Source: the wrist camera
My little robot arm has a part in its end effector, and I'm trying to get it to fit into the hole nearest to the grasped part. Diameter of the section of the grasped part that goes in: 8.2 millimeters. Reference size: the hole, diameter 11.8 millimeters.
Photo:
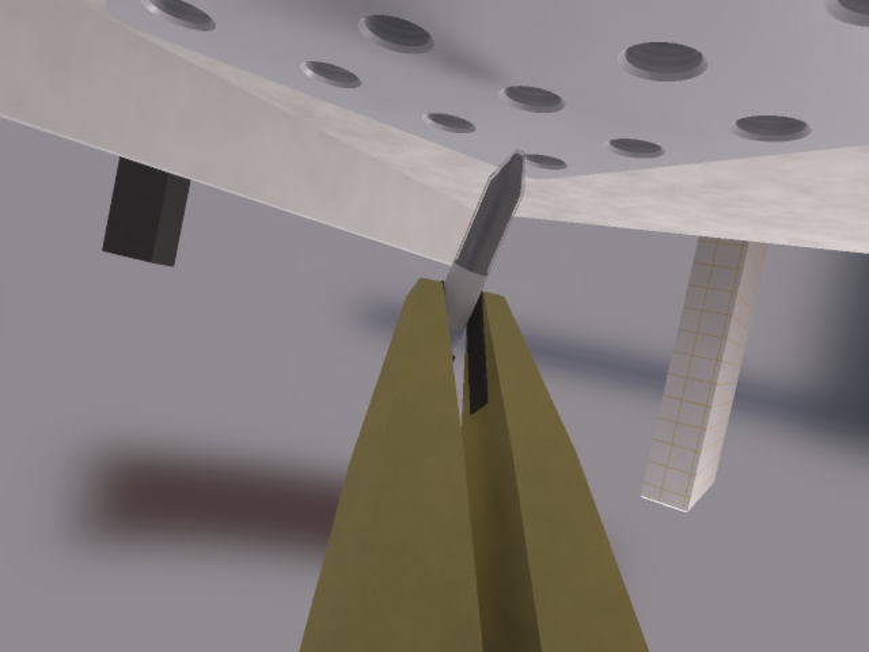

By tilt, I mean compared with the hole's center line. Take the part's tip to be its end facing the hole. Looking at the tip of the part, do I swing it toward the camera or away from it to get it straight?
Away
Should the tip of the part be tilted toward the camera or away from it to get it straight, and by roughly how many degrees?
Away from the camera, 15°
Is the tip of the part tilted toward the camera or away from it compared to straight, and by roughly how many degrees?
Toward the camera, 15°
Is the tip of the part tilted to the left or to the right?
The tip is tilted to the right.
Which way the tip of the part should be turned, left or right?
It should be turned to the left.
